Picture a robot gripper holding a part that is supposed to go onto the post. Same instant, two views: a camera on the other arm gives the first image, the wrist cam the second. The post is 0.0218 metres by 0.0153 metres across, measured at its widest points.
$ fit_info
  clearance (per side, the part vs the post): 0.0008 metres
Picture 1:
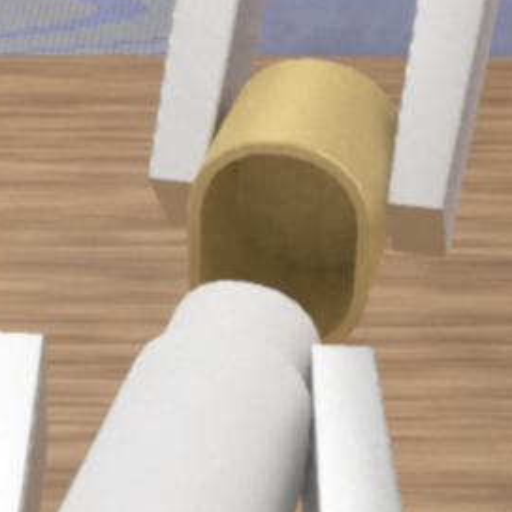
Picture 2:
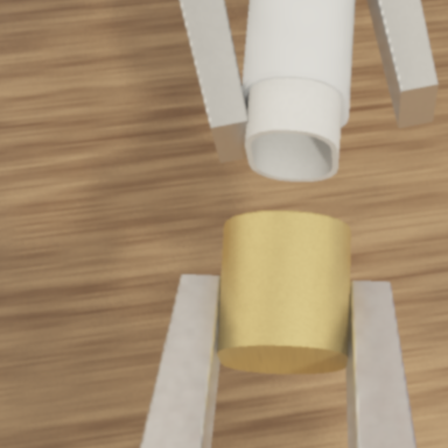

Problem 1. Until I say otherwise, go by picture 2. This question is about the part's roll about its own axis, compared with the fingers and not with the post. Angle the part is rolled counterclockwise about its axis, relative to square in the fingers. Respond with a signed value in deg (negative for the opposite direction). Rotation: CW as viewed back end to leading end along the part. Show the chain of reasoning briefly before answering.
Across its leading end, its midline runs from (225, 232) to (350, 236)
Square in the fingers, that would run from (225, 231) to (350, 236)
So it's rolled about 2° counterclockwise
Final answer: 2
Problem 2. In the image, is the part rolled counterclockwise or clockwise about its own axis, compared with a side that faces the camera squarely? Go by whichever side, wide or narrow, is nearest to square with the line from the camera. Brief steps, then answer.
Across its leading end, its midline runs from (225, 232) to (350, 236)
Square to the camera, that would run from (225, 231) to (350, 236)
So it's rolled about 2° counterclockwise
Final answer: counterclockwise
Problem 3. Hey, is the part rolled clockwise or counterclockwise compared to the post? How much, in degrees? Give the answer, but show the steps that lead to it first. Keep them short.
Across its leading end, its midline runs from (225, 232) to (350, 236)
Matched to the post, that would run from (226, 233) to (350, 235)
So it's rolled about 2° clockwise
Final answer: 2 degrees clockwise
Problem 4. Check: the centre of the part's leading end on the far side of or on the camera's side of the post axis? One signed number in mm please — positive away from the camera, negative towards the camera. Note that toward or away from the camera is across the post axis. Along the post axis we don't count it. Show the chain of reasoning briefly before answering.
Picture 2: leading end at (288, 234), post at (292, 157)
Picture 1: leading end at (277, 252), post at (244, 370)
Let g be the gap along the axis, d the offset away from picture 2's camera, and s the offset to the right in picture 2
s ≈ 0.2 mm
In picture 2 it looks 12.4 mm out along the axis: 0.92 g + 0.39 d = 12.4
In picture 1 it looks 13.0 mm out along the axis: 0.64 g - 0.72 d - 0.26 s = 13.0
Solving: g = 15.4 mm, d = -4.5 mm
Final answer: -4.5
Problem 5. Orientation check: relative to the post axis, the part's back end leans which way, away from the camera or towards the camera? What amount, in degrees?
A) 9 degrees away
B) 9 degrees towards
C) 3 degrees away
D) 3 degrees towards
C
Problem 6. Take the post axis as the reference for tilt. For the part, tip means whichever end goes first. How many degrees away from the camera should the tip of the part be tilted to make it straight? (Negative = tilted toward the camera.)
3°
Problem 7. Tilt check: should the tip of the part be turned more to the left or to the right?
right
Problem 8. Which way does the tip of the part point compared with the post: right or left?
Left
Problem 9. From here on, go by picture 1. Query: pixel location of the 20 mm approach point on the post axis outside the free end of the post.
(290, 263)
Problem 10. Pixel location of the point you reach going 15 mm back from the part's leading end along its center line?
(304, 187)
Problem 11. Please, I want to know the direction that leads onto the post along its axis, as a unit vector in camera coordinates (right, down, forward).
[-0.24, 0.58, -0.77]
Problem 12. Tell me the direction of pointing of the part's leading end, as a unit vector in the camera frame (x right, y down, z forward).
[-0.21, 0.54, -0.81]
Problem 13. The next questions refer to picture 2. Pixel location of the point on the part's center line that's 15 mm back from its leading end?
(284, 326)
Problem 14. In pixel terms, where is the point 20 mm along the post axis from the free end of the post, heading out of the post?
(284, 269)
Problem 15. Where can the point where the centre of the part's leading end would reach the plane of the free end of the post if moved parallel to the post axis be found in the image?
(294, 146)
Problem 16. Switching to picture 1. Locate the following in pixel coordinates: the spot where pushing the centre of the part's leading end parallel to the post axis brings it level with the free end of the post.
(241, 335)
